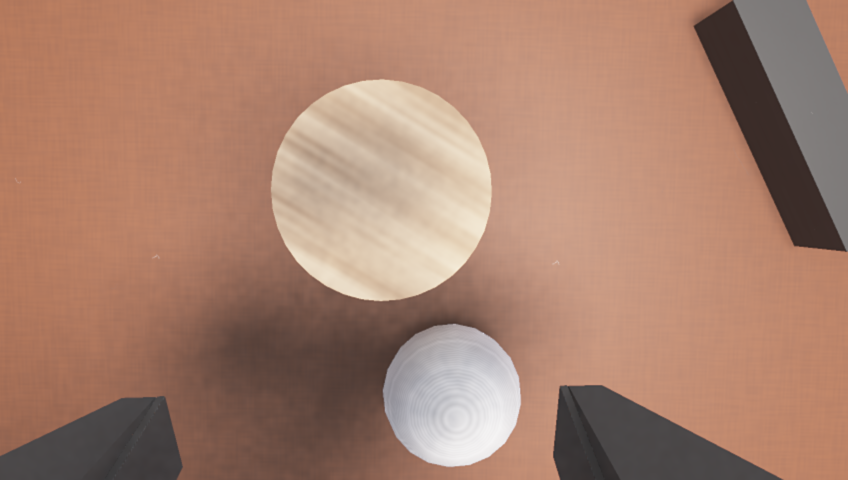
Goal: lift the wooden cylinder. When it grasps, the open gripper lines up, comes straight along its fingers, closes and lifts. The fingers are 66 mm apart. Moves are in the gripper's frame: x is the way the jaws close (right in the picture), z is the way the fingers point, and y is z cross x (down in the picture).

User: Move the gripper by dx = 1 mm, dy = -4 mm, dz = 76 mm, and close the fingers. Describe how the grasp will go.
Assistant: It's held firmly, and lifts cleanly.

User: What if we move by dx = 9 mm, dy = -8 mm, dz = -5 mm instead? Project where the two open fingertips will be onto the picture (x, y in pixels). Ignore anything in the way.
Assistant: [212, 411] and [623, 399]

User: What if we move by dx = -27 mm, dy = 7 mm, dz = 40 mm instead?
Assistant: [134, 340] and [405, 333]

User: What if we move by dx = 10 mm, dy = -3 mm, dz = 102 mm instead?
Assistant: [322, 207] and [516, 202]
